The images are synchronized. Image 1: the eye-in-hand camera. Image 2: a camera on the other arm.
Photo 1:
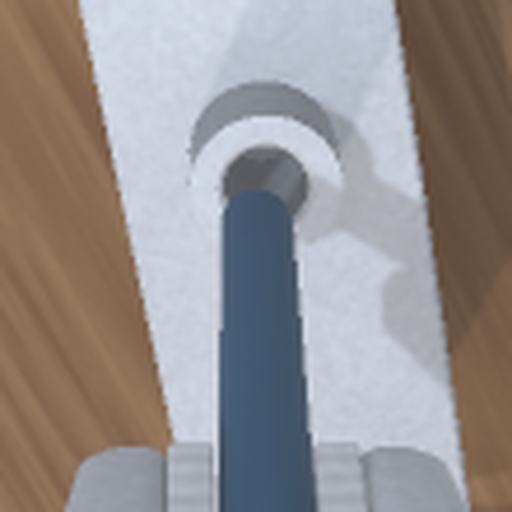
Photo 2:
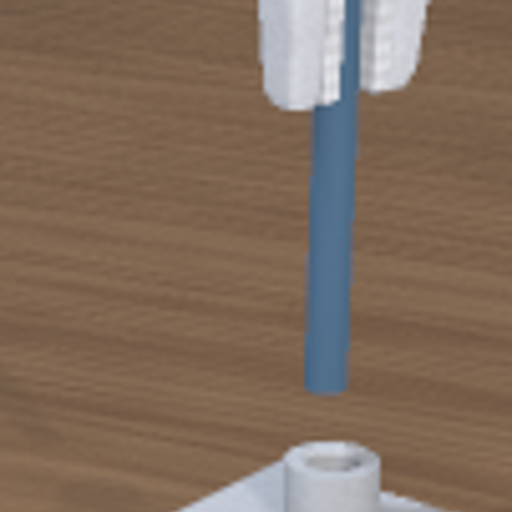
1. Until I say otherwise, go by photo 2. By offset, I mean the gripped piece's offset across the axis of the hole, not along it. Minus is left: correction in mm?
1.2 mm
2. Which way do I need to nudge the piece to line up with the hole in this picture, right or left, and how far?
Right, 1.2 mm
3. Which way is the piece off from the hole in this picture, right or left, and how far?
Left, 1.2 mm
